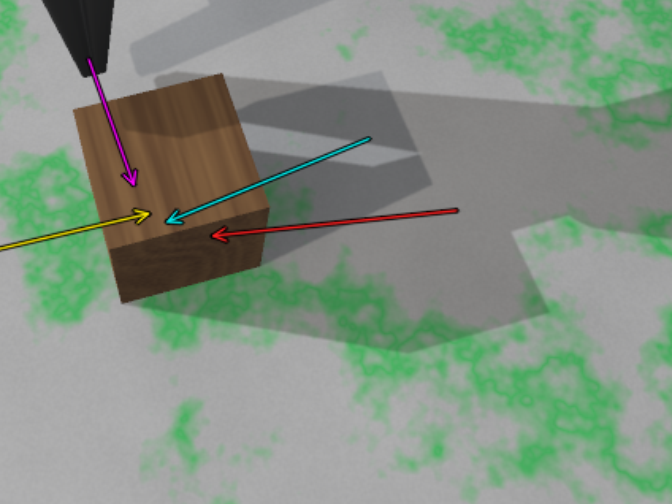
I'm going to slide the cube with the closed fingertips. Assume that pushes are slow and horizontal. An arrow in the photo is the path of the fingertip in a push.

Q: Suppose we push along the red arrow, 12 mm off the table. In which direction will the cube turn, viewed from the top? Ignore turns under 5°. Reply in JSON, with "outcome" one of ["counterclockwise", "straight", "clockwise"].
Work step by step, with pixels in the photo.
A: The push goes from (456, 210) to (213, 235).
In the photo, it goes mostly left.
The center of mass is at (170, 191). Projected to the push's height, it's at (170, 196).
The push's line passes below the center of mass.
Pushing left, below the center of mass, turns it clockwise.
Answer: {"outcome": "clockwise"}
